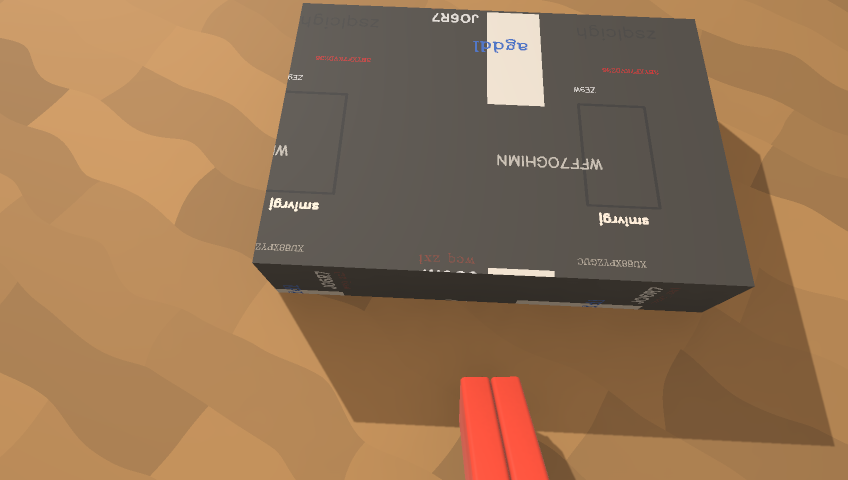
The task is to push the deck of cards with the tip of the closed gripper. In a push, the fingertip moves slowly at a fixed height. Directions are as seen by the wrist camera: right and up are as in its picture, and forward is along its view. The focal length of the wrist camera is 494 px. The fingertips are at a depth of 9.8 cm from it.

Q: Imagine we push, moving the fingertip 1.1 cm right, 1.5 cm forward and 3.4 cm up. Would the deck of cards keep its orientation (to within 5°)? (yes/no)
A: no

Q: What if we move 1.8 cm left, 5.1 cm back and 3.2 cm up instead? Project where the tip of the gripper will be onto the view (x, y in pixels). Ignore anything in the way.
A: (366, 230)

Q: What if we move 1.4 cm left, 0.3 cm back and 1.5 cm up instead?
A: (419, 321)

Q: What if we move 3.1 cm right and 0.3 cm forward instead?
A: (637, 390)
